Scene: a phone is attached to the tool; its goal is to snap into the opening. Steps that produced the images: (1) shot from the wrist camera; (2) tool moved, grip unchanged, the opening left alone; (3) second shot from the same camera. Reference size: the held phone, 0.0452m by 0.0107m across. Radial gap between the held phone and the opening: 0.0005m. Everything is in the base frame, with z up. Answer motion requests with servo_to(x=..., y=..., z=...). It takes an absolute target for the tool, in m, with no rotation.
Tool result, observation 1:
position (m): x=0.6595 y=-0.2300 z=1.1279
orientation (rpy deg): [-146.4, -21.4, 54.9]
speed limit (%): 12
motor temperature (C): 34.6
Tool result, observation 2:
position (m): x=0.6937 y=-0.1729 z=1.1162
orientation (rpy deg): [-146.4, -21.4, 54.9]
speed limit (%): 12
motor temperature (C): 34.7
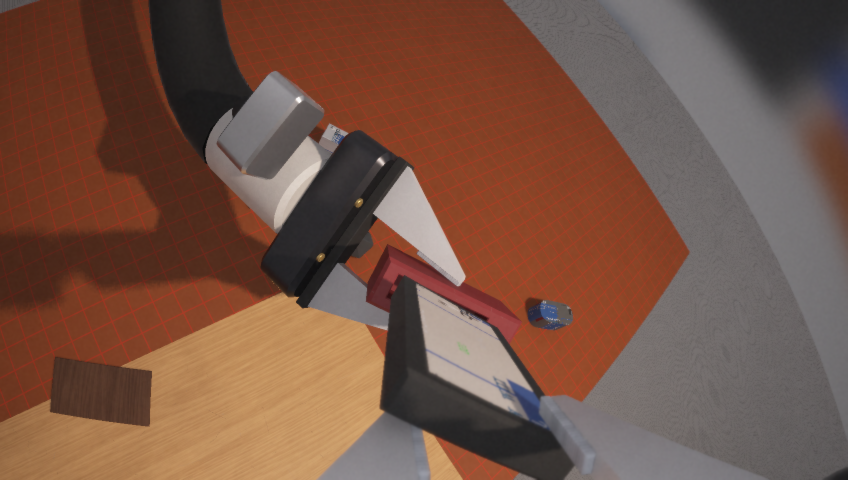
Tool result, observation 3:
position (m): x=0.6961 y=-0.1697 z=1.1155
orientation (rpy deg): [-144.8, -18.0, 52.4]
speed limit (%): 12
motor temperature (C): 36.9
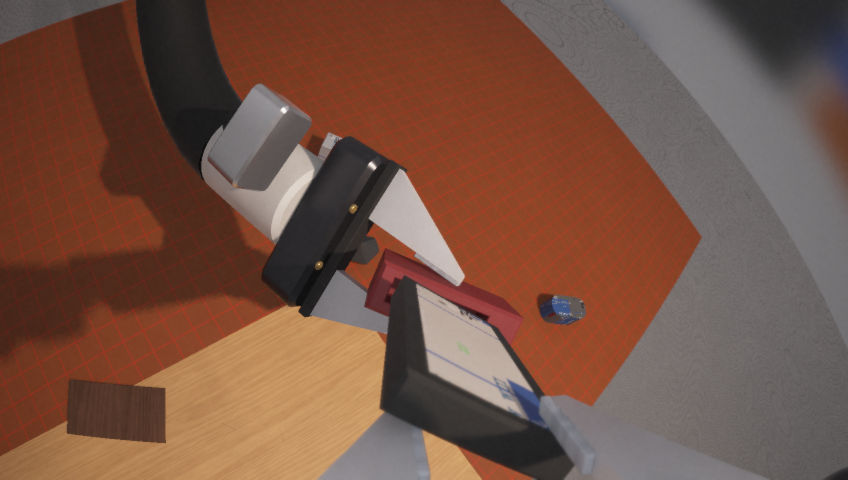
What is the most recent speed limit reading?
12%

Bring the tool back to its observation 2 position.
servo_to(x=0.6937, y=-0.1729, z=1.1162)
